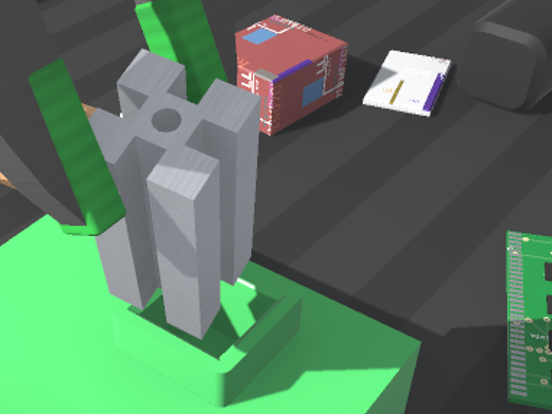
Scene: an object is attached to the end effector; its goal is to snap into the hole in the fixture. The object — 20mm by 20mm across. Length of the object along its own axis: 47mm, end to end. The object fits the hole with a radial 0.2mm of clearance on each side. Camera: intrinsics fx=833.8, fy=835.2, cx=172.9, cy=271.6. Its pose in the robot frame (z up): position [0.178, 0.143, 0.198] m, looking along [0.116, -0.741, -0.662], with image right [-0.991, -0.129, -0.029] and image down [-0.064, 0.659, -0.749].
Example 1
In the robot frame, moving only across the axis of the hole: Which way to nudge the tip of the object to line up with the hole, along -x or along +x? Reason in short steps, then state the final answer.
Move right ≈ 5.4 mm, along [-0.99, -0.12, 0.00]
Move to the far side ≈ 4.7 mm, along [0.12, -0.99, 0.00]
x: 5.4 × -0.99 + 4.7 × 0.12 = -4.8 mm
So: -x
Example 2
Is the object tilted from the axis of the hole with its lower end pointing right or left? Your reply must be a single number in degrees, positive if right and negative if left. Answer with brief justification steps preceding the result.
Lower end at [181, 274]
30 mm back along its center line: [172, 187]
If it were straight, that would be at [176, 141]
The difference has a component of 3.9 px left
At about 6.07 px/mm, that's 3.9 / 6.07 = 0.6 mm
Its back end leans asin(0.6 / 30) = 1° that way, so its lower end points right
So: 1
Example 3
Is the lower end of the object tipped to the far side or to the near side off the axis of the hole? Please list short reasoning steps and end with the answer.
If it were straight, the object would be seen about 48° from end-on
It's seen about 28° from end-on
Its back end leans 48 - 28 = 20° to the near side, so its lower end points to the far side
So: Far side
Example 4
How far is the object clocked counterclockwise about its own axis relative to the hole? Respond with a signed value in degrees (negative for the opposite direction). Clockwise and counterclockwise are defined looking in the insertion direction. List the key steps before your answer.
Across its lower end, its midline runs from [136, 253] to [226, 296]
Matched to the hole, that would run from [140, 248] to [223, 302]
So it's rolled about 8° counterclockwise
So: 8
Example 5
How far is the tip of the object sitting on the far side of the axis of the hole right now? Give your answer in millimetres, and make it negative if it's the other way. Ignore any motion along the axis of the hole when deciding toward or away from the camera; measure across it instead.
-4.7
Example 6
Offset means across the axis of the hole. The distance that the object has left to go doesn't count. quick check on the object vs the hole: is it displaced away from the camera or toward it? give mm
toward the camera, 4.7 mm
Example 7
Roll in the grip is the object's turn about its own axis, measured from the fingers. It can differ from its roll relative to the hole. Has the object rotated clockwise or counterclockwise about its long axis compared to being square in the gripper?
Counterclockwise
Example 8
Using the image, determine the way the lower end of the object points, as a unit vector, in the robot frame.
[0.02, -0.35, -0.94]
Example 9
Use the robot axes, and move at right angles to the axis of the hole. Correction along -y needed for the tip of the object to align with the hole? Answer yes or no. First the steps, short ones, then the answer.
Move right ≈ 5.4 mm, along [-0.99, -0.12, 0.00]
Move to the far side ≈ 4.7 mm, along [0.12, -0.99, 0.00]
y: 5.4 × -0.12 + 4.7 × -0.99 = -5.3 mm
So: Yes
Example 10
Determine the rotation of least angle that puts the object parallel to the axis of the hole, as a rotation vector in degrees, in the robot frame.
[21, 1, 0]
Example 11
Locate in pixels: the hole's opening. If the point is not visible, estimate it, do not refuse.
[208, 301]
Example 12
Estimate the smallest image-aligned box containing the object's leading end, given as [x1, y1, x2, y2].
[109, 214, 251, 339]
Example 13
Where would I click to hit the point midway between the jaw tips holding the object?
[158, 178]
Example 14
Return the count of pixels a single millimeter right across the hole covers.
4.9
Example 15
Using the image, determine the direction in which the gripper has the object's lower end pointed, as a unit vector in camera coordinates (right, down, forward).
[0.05, 0.47, 0.88]
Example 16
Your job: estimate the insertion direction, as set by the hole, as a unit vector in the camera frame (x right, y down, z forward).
[0.03, 0.75, 0.66]
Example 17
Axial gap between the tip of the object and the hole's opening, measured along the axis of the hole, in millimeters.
11.5 mm
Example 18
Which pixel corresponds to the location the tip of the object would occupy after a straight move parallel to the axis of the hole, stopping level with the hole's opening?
[182, 317]
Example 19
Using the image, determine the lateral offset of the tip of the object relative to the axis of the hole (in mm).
7.1
